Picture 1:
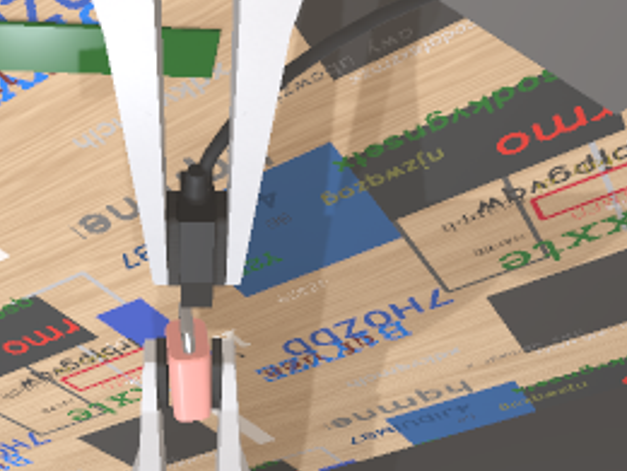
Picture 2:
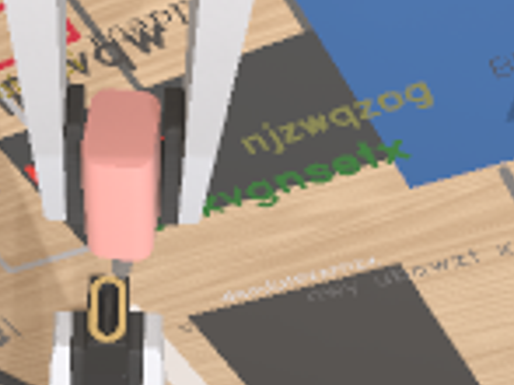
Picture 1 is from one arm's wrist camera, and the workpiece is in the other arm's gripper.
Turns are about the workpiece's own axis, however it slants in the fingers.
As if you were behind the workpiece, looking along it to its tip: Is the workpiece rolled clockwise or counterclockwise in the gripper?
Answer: Clockwise
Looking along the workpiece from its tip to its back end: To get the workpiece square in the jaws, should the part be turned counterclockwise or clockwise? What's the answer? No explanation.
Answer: Clockwise
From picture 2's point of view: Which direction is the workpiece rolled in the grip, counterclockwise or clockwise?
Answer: Clockwise
